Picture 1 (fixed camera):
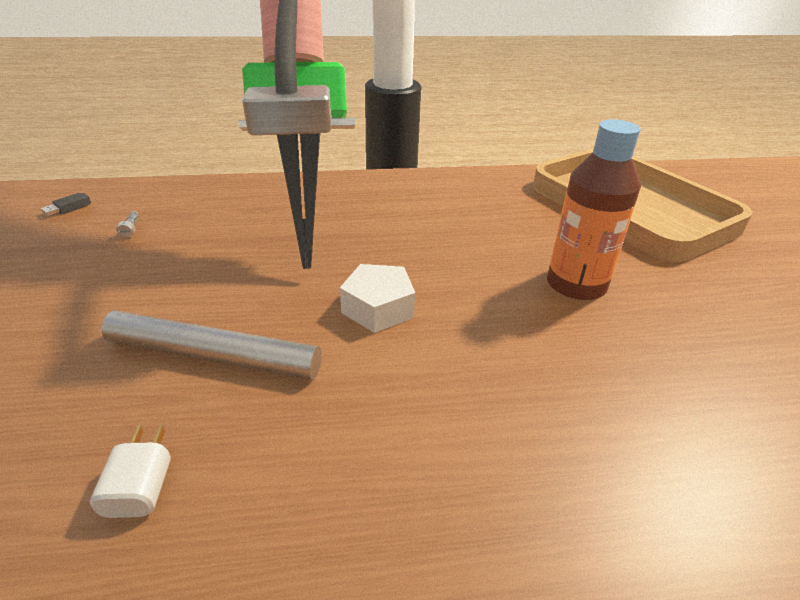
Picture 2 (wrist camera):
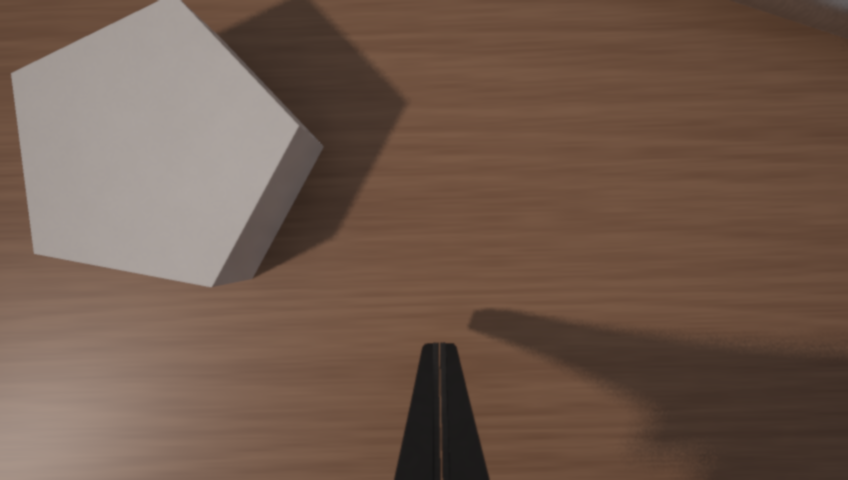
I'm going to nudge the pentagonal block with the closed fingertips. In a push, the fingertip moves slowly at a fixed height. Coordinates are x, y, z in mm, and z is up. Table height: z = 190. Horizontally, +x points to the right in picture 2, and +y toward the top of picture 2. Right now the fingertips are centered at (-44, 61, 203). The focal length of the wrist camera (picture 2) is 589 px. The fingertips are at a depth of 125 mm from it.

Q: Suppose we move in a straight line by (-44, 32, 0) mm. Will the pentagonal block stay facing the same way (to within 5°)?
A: Yes
